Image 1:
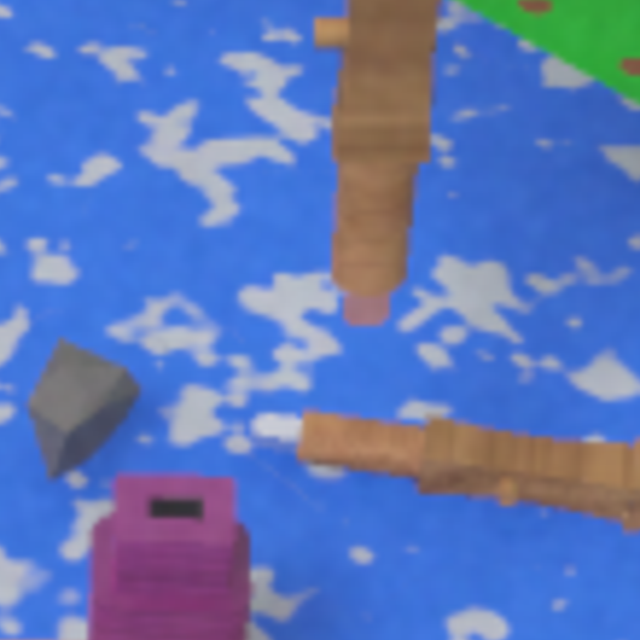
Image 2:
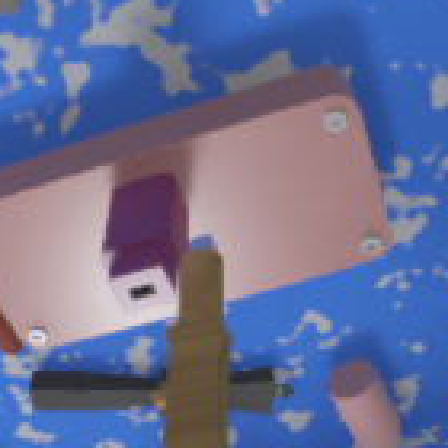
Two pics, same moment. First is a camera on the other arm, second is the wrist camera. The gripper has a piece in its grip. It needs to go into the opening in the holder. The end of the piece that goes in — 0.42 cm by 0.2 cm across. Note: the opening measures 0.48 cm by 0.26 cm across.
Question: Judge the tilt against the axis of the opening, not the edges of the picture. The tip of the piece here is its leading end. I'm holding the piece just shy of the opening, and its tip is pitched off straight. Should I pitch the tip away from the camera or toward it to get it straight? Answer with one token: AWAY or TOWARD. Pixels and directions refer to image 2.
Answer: AWAY
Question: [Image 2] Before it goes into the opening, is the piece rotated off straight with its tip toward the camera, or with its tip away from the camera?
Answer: It's rotated with its tip toward the camera.
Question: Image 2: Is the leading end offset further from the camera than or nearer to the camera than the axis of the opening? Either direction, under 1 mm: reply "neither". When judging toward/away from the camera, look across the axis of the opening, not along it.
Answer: nearer
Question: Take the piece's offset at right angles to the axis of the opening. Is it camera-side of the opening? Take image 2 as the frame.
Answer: Yes.
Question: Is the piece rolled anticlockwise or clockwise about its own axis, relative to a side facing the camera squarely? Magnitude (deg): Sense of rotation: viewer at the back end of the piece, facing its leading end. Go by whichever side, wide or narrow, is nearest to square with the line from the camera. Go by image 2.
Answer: Can't tell exactly from this view: somewhere between 10° clockwise and 34° anticlockwise. I'd look again from closer, or from another side.
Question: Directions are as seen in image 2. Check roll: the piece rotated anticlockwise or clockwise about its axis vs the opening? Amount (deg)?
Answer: Unclear from this view: somewhere between 19° clockwise and 23° anticlockwise. A closer look or another angle would help.
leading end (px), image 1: (363, 321)
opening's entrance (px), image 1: (175, 507)
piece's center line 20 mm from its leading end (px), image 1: (379, 148)
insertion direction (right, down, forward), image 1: [-0.04, 0.64, 0.77]
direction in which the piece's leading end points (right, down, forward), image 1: [0.02, 0.57, 0.82]
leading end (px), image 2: (202, 238)
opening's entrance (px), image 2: (142, 291)
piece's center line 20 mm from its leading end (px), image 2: (200, 328)
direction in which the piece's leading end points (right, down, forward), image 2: [0.03, -0.61, 0.79]
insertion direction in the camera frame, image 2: [0.00, -0.53, 0.85]
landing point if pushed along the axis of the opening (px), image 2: (202, 203)
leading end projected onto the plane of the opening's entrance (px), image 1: (351, 407)
